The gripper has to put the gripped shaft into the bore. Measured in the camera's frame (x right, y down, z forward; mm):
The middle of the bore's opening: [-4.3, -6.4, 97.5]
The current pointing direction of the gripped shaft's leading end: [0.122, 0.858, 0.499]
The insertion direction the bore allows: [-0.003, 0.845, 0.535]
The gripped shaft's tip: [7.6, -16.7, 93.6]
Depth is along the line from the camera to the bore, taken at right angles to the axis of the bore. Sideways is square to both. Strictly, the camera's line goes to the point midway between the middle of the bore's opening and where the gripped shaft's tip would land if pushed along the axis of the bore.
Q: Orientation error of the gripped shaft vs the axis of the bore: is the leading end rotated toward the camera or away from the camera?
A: Toward
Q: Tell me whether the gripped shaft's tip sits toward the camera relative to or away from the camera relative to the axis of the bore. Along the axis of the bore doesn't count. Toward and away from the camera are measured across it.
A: Away
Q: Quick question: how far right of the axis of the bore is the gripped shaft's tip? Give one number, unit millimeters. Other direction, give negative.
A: +11.8
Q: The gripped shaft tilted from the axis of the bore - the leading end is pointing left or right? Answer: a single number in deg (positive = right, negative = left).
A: +7
